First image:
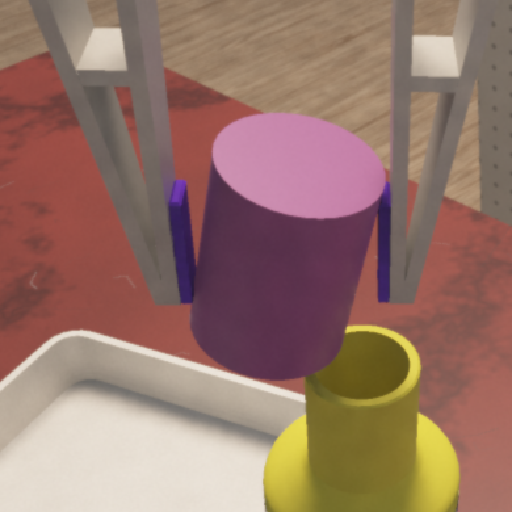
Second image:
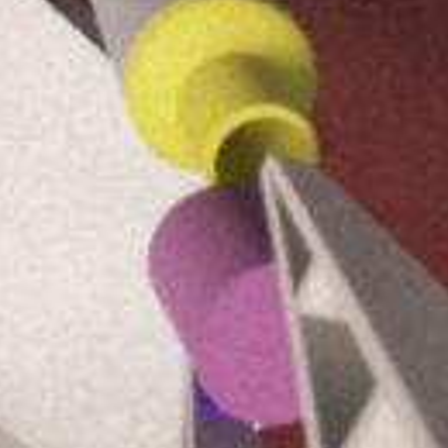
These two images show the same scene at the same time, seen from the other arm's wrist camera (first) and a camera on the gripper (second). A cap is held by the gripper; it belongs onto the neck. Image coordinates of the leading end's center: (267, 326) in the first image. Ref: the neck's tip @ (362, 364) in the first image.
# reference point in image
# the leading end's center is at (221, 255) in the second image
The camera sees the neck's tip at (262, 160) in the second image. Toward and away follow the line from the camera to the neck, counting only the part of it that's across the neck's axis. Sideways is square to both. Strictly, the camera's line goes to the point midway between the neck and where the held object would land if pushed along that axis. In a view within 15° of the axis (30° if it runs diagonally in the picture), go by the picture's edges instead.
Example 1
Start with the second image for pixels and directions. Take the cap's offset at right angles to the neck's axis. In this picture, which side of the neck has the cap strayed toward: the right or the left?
It has strayed toward the left.

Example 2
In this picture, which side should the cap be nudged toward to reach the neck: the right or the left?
It should be nudged toward the right.

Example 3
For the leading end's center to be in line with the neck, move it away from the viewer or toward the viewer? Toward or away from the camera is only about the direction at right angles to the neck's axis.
Toward

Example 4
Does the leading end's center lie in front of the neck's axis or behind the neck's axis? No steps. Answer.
Behind

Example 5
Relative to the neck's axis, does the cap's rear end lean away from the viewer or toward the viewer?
Toward

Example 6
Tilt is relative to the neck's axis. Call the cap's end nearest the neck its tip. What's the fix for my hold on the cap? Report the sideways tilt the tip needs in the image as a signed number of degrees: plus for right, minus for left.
7°

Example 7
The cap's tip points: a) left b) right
a
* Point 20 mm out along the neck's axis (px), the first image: (362, 244)
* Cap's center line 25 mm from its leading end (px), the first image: (300, 166)
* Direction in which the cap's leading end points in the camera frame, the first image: [-0.28, 0.72, 0.64]
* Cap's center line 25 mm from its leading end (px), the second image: (283, 343)
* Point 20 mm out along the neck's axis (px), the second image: (306, 246)
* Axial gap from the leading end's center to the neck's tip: 5 mm
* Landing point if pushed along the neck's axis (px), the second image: (213, 236)
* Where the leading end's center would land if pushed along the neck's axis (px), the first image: (270, 352)
